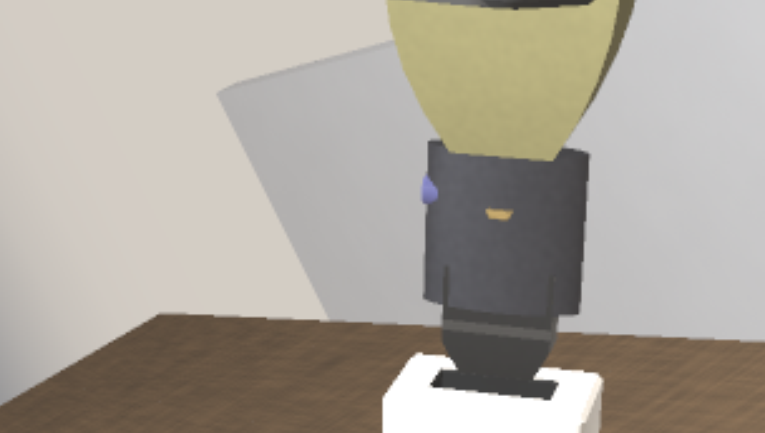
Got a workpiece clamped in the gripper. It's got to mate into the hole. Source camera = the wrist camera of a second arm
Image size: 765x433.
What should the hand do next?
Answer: It's lined up and straight, so slide it straight in.
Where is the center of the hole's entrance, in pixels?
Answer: (494, 383)
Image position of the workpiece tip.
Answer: (497, 371)
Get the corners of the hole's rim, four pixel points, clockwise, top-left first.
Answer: (442, 369), (557, 381), (549, 399), (431, 386)
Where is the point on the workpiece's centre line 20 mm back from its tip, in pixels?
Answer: (510, 99)
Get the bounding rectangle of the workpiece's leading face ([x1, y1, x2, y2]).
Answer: [458, 363, 537, 380]
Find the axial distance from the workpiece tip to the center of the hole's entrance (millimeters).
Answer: 1 mm
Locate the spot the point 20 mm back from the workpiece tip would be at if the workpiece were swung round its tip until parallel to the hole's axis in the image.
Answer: (510, 99)
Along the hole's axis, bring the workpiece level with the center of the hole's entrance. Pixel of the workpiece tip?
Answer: (497, 384)
